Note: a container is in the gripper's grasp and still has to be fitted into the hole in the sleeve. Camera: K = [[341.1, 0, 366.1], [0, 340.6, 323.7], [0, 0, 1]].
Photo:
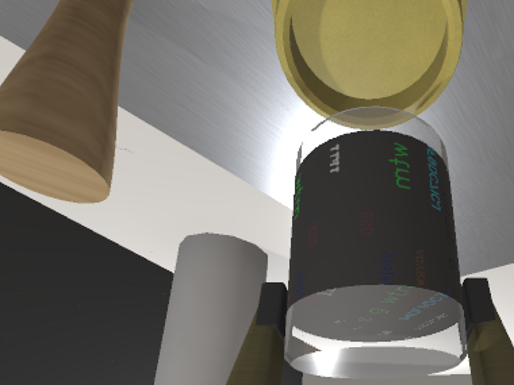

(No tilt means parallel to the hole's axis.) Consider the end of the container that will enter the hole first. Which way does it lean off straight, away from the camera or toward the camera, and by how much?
Away from the camera, 2°
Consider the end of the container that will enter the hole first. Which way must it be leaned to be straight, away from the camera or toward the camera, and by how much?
Toward the camera, 2°
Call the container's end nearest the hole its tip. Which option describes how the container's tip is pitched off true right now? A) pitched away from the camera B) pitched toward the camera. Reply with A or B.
A
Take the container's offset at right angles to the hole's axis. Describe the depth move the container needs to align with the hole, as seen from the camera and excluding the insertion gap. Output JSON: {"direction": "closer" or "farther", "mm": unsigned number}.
{"direction": "closer", "mm": 9}
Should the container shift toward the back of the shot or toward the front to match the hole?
Toward the front
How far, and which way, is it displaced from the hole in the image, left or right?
2 mm right
